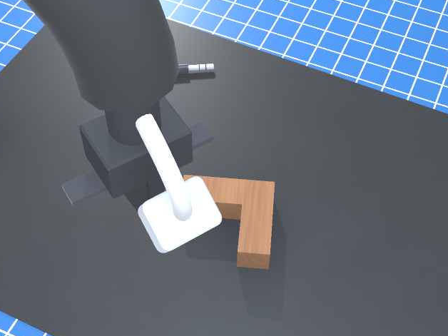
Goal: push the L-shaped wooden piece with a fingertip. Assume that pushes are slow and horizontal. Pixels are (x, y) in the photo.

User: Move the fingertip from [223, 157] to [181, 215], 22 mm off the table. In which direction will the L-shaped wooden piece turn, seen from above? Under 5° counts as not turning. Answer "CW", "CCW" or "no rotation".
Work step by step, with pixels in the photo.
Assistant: In the photo, it goes mostly down.
The center of mass is at [237, 212]. Projected to the push's height, it's at [237, 207].
The push's line passes left of the center of mass.
Pushing down, left of the center of mass, turns it counterclockwise.
Answer: CCW
